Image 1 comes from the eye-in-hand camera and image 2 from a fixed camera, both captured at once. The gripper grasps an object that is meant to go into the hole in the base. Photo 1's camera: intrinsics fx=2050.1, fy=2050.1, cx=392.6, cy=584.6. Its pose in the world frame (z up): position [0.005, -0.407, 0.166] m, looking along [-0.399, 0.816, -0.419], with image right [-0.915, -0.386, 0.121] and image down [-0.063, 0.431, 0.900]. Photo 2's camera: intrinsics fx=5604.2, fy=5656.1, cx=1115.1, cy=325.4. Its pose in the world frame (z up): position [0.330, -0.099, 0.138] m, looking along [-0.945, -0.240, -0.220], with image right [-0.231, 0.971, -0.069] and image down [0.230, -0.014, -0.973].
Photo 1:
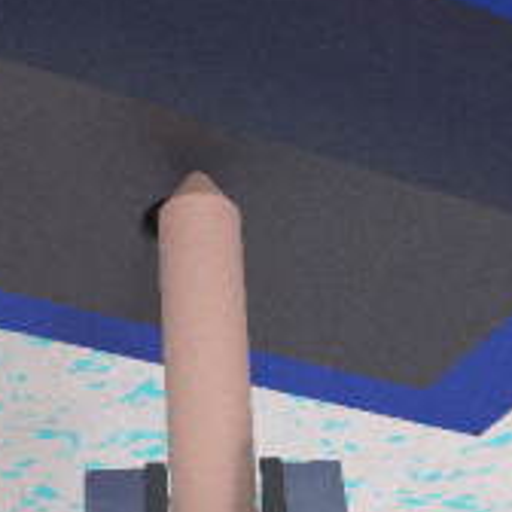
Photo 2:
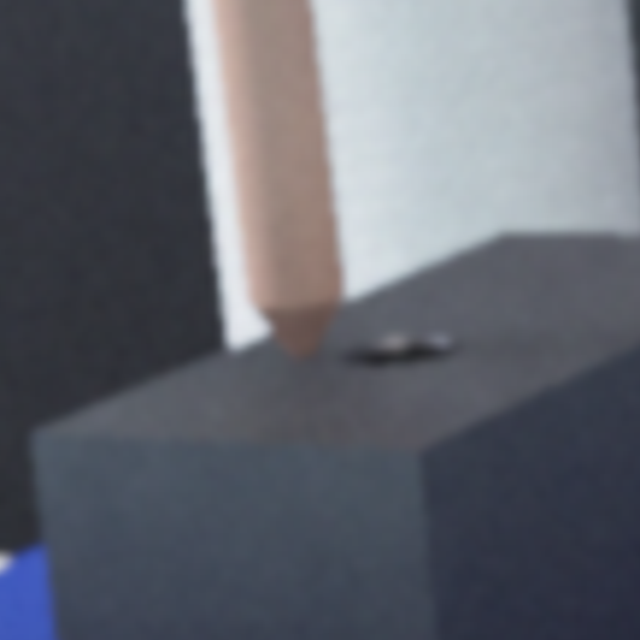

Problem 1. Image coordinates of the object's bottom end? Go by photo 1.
(197, 178)
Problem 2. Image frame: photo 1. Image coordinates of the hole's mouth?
(186, 222)
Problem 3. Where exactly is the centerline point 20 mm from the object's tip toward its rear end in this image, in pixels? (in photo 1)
(206, 357)
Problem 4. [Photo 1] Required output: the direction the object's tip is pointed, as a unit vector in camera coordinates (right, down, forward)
[-0.08, -0.90, 0.43]
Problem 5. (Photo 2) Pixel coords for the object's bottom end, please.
(303, 354)
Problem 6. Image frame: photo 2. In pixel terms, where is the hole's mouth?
(401, 351)
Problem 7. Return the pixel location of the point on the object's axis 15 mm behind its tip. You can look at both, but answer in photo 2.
(280, 158)
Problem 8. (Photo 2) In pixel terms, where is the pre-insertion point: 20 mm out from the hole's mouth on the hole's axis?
(375, 86)
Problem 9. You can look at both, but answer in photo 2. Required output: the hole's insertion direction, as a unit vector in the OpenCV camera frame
[0.07, 0.97, 0.22]
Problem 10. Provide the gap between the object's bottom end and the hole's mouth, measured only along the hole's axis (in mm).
0.2 mm
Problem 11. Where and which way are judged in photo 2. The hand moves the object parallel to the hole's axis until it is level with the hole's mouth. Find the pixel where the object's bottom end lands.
(303, 356)
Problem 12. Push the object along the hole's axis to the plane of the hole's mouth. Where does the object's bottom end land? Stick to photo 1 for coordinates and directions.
(196, 176)
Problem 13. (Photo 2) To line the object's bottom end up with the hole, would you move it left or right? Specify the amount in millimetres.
Right, 7.3 mm
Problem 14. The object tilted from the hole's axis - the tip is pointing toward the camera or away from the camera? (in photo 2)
Away
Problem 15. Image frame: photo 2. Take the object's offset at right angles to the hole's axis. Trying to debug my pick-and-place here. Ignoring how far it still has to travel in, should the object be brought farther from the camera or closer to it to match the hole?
Closer
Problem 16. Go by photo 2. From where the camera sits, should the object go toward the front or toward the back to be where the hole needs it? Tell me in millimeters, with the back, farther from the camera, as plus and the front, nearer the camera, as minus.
-1.5 mm
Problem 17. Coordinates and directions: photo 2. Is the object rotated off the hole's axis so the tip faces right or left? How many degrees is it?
Right, 1 degree
